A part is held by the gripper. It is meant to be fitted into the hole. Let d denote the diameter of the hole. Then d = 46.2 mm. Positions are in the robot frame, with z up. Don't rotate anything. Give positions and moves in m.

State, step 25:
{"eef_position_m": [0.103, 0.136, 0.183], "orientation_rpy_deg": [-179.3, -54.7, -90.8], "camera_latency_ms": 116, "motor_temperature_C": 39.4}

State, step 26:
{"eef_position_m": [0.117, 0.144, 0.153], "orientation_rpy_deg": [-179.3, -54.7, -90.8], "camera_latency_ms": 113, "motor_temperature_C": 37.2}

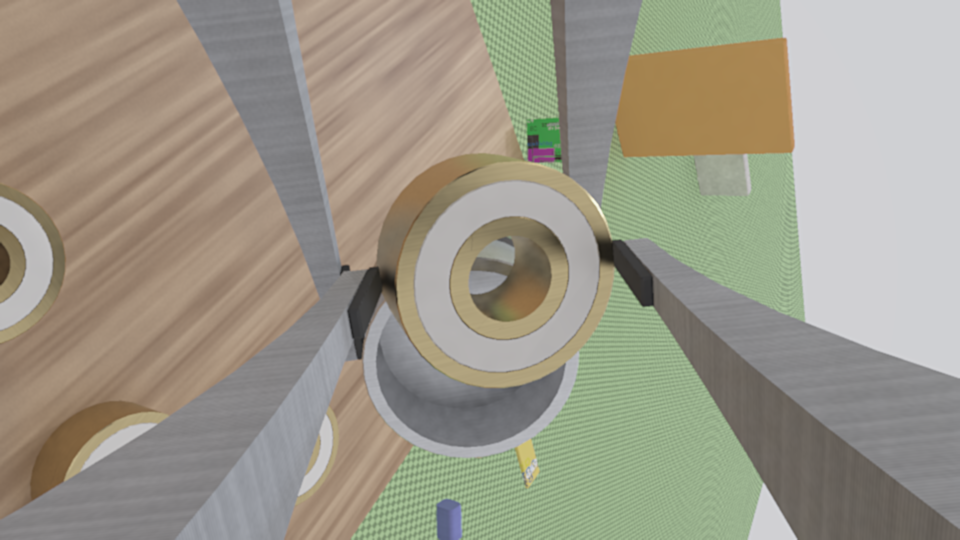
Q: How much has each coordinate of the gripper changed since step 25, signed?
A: [0.014, 0.008, -0.030]
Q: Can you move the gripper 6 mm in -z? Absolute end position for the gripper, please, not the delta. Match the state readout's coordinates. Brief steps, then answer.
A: Now at [0.117, 0.144, 0.153]
Move by [0.000, 0.000, -0.006]
x: 0.117 + 0.000 = 0.117
y: 0.144 + 0.000 = 0.144
z: 0.153 - 0.006 = 0.147
Final answer: [0.117, 0.144, 0.147]
